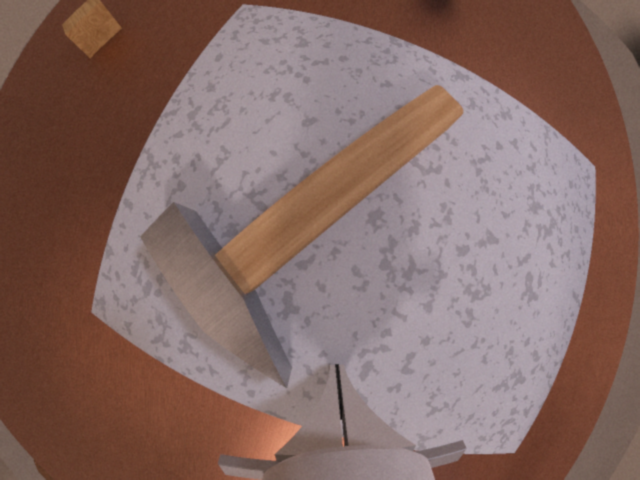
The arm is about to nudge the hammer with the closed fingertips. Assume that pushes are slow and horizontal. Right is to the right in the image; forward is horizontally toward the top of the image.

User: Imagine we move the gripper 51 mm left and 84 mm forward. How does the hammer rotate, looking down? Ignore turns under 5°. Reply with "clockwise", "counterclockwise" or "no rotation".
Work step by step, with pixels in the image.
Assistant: The push goes from (336, 373) to (250, 234).
In the image, it goes mostly up.
The center of mass is at (223, 274). Projected to the push's height, it's at (229, 273).
The push's line passes right of the center of mass.
Pushing up, right of the center of mass, turns it counterclockwise.
Answer: counterclockwise

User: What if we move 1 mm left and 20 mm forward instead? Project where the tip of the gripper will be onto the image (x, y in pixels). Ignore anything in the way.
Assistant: (335, 342)

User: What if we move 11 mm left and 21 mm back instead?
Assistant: (319, 401)
